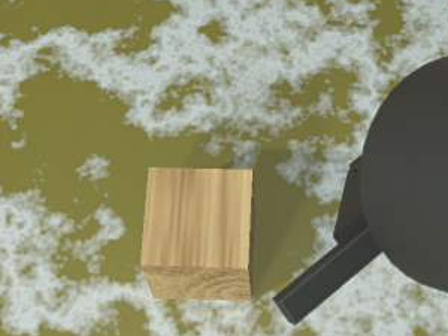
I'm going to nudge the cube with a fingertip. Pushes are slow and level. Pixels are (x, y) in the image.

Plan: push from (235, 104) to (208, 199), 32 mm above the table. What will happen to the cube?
It slides along with almost no turn.
